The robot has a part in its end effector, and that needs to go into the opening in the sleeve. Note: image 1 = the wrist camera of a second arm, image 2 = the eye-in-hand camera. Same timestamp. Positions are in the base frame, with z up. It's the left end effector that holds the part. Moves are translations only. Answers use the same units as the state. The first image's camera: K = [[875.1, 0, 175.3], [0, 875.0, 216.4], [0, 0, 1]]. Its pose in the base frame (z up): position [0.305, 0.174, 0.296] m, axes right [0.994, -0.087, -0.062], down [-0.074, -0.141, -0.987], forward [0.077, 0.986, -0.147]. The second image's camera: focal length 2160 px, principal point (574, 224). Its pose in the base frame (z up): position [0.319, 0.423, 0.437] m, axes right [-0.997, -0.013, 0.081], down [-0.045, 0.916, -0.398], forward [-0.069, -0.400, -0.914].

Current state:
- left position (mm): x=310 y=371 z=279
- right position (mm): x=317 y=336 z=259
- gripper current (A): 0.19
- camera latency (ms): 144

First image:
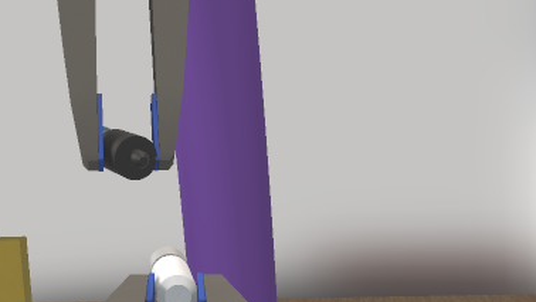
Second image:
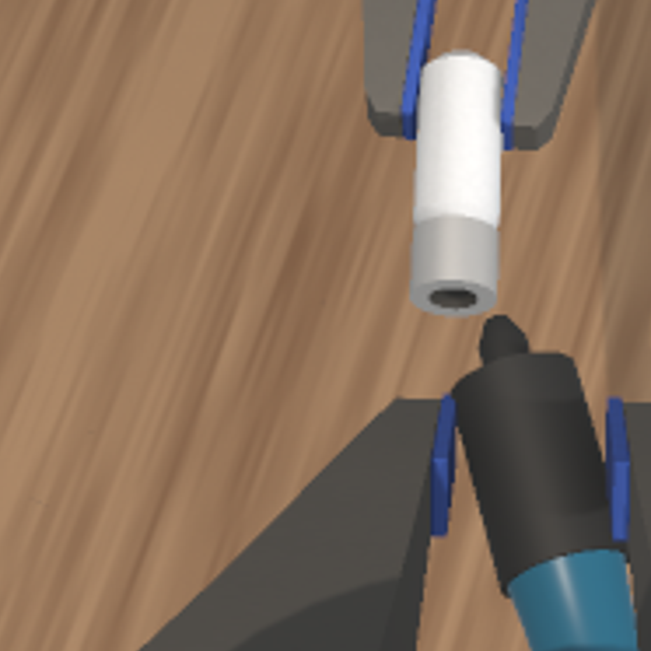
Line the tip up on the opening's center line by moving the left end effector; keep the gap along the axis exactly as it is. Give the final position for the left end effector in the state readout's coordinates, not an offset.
x=313 y=372 z=259
